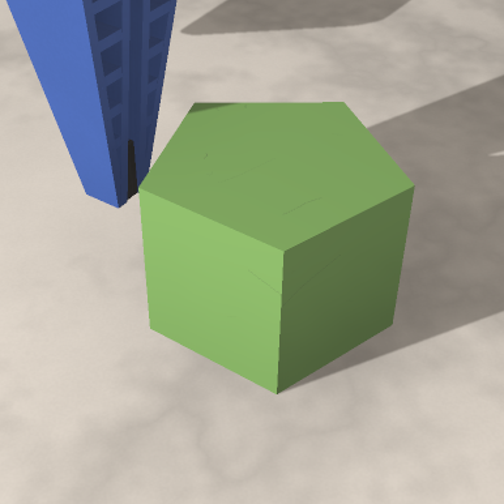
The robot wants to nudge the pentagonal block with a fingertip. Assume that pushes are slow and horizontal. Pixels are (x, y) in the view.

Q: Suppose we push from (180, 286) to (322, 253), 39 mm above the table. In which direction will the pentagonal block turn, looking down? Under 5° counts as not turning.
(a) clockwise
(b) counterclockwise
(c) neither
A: b
